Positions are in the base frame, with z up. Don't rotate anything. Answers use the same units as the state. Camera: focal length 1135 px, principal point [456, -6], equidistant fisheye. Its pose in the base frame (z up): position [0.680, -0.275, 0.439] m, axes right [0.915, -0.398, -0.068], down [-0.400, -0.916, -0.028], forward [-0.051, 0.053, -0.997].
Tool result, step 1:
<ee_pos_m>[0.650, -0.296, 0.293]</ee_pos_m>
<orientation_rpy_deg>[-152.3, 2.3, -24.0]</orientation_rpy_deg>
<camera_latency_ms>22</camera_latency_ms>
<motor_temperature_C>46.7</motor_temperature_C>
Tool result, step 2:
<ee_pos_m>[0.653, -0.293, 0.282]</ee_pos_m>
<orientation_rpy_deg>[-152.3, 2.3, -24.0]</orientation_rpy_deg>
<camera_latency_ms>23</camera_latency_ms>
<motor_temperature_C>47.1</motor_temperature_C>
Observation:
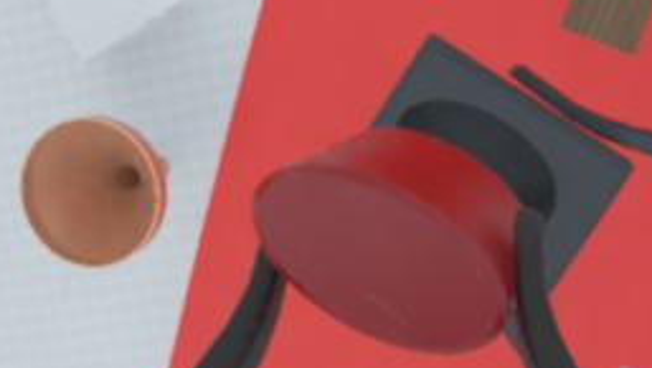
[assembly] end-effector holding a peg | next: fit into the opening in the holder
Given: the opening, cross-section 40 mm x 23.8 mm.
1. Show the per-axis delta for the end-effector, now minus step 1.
[0.003, 0.003, -0.011]
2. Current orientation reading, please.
[-152.3, 2.3, -24.0]
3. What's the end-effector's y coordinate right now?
-0.293 m
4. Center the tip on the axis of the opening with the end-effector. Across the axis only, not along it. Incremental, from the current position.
[0.003, -0.004, 0.000]
